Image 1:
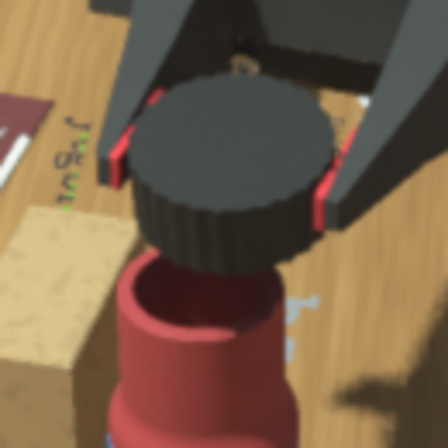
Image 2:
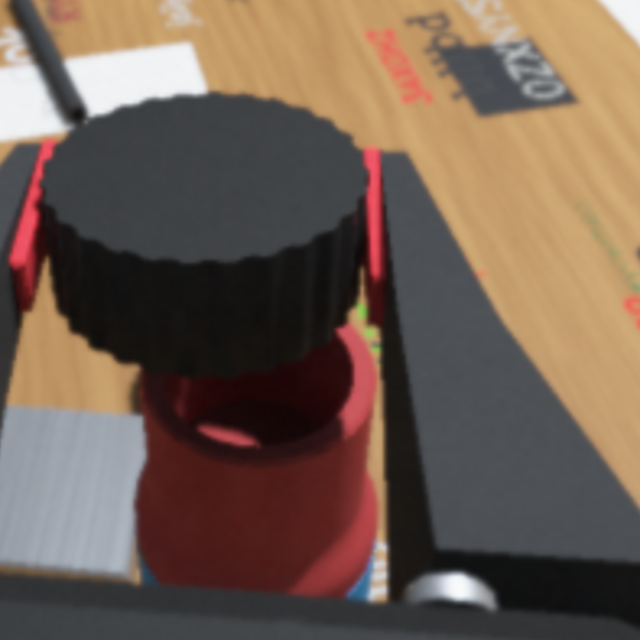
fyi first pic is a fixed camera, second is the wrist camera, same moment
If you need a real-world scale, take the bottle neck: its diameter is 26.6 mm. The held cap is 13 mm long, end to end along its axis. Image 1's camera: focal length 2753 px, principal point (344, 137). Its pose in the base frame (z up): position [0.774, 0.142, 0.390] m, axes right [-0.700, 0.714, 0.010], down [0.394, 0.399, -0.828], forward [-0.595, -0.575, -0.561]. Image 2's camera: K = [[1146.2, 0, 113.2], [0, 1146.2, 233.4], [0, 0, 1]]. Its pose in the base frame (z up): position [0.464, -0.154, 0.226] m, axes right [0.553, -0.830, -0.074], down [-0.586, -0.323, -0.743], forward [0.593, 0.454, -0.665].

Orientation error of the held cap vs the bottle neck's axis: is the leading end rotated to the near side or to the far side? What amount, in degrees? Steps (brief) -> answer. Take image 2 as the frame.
Leading end at (204, 276)
10 mm back along its center line: (203, 194)
If it were straight, that would be at (202, 202)
The difference has a component of 8.7 px to the far side
At about 6.62 px/mm, that's 8.7 / 6.62 = 1.3 mm
Its top leans asin(1.3 / 10) = 7° that way, so its leading end points to the near side
Answer: near side, 7 degrees

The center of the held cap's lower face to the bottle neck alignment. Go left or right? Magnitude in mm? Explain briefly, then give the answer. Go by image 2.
Leading end at (204, 276), bottle neck at (256, 367)
Gap along the axis ≈ 15.9 mm
Pushed straight on, it lands at (207, 378)
Its miss has a component of 48.9 px left
Scale that way ≈ 8.94 px/mm
Offset = 48.9 / 8.94 = 5.5 mm
Answer: right, 5.5 mm

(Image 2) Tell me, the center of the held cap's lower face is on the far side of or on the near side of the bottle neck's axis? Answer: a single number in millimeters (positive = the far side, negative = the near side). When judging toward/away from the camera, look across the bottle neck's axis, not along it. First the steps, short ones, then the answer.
Image 2: leading end at (204, 276), bottle neck at (256, 367)
Image 1: leading end at (236, 204), bottle neck at (201, 286)
Let g be the gap along the axis, d the offset away from image 2's camera, and s the offset to the right in image 2
s ≈ -5.5 mm
In image 2 it looks 9.2 mm out along the axis: 0.66 g + 0.75 d + 0.02 s = 9.2
In image 1 it looks 12.5 mm out along the axis: 0.8 g - 0.57 d + 0.19 s = 12.5
Solving: g = 15.8 mm, d = -1.5 mm
Answer: -1.5

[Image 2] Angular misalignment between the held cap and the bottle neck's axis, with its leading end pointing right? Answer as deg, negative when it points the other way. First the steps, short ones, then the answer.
Leading end at (204, 276)
10 mm back along its center line: (203, 194)
If it were straight, that would be at (202, 202)
The difference has a component of 0.7 px right
At about 10.27 px/mm, that's 0.7 / 10.27 = 0.1 mm
Its top leans asin(0.1 / 10) = 1° that way, so its leading end points left
Answer: -1
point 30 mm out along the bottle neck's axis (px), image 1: (197, 128)
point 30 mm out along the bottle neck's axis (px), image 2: (259, 158)
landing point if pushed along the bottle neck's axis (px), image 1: (237, 286)
